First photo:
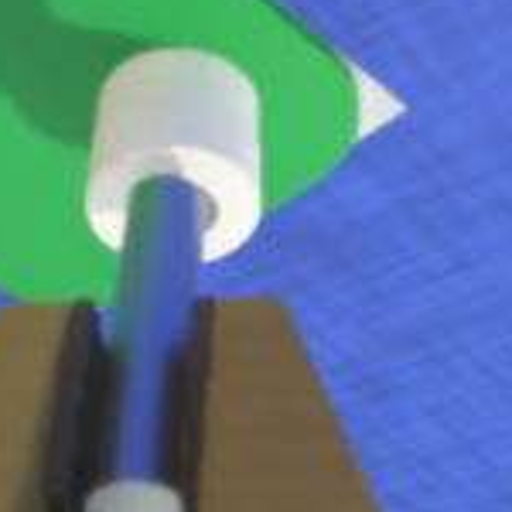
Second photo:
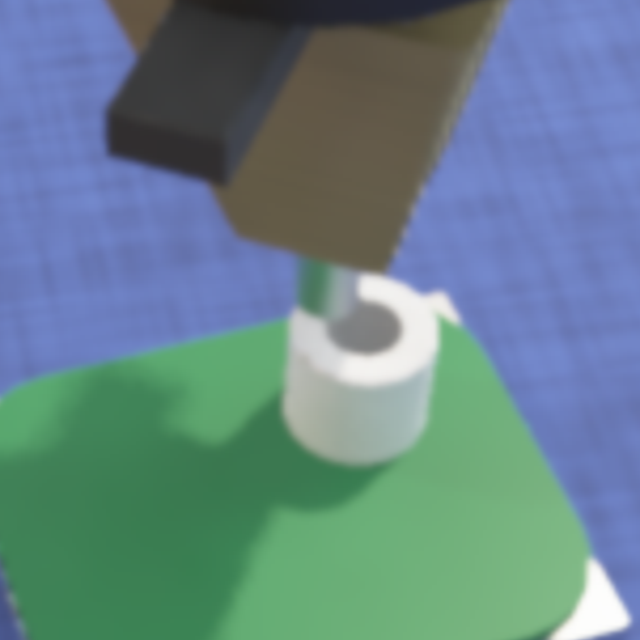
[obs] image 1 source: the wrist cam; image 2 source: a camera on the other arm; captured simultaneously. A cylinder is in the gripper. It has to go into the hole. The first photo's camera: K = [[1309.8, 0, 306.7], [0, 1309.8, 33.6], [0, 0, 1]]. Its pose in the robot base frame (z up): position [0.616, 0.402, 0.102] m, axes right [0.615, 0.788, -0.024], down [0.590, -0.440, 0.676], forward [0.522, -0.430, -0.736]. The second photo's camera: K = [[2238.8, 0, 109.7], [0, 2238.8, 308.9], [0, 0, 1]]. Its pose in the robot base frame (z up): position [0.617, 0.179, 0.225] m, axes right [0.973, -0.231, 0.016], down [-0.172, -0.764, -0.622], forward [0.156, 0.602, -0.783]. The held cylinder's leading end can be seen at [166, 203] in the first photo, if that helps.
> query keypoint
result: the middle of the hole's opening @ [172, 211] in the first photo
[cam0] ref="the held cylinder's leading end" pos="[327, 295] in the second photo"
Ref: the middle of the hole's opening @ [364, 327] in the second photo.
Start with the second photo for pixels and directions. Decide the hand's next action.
Shift the cylinder 4.6 mm right and 1.3 mm towards the camera. Then guide it straight in.

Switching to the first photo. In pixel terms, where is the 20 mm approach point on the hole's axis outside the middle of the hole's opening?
[161, 380]

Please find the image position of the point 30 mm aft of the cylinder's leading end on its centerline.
[138, 482]

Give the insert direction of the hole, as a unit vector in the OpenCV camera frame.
[-0.03, -0.64, 0.77]

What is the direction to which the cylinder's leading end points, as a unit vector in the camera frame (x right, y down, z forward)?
[-0.01, -0.61, 0.79]

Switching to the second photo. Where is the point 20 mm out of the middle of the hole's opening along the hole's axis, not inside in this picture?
[377, 205]

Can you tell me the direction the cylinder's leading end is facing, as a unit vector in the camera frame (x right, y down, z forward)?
[0.04, 0.67, 0.74]

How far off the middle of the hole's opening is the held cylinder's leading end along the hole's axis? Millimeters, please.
3.3 mm

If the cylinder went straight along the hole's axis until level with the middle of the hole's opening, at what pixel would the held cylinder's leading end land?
[325, 315]

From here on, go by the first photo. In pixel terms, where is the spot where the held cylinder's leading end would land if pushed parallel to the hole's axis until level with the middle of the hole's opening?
[168, 177]
